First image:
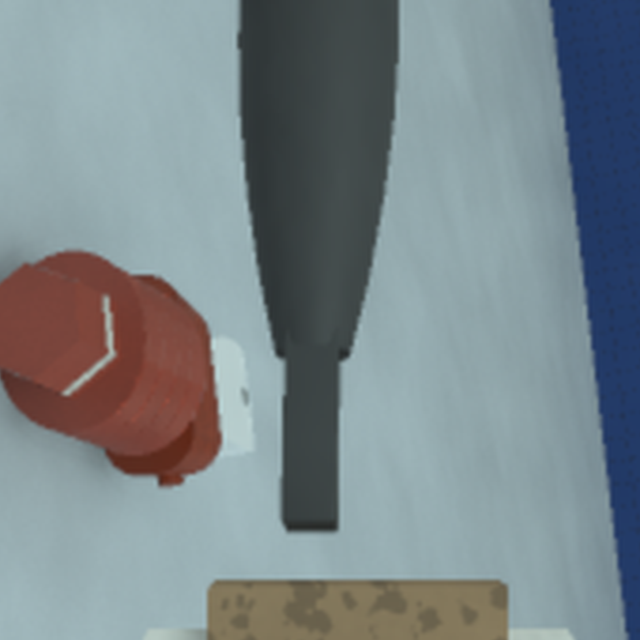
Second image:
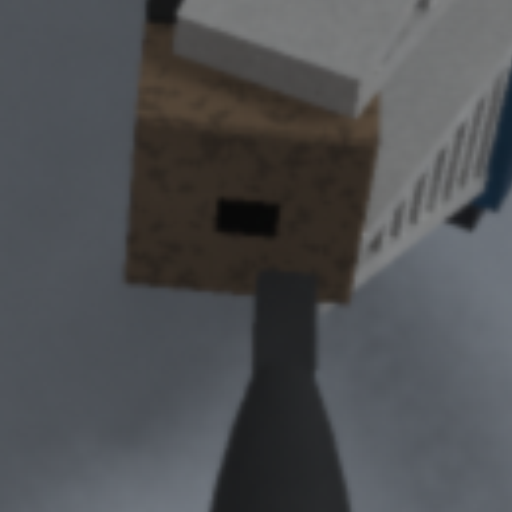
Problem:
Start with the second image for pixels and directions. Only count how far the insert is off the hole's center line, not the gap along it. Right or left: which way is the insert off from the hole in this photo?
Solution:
It's off to the right.
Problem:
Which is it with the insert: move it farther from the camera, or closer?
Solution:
Move it closer to the camera, 3.2 mm.
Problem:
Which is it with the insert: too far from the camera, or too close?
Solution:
Too far from the camera, 3.2 mm.
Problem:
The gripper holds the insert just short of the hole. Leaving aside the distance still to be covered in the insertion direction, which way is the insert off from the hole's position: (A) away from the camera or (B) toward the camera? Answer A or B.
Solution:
A
